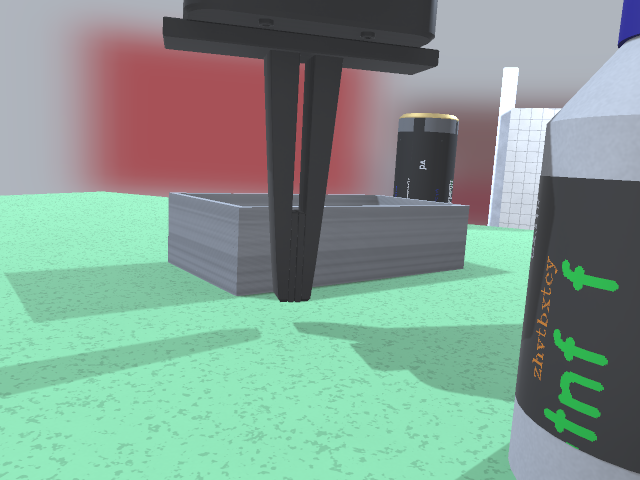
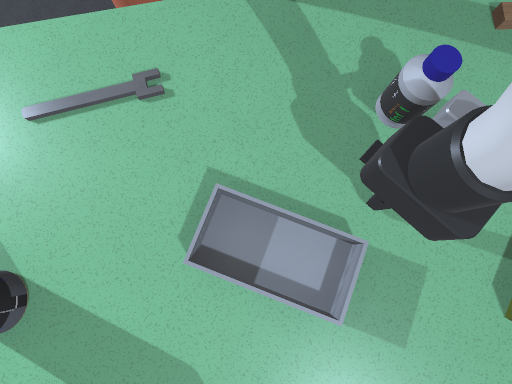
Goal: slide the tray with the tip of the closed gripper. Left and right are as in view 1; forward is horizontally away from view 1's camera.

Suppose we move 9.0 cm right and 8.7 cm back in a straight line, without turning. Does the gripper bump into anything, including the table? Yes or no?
Yes
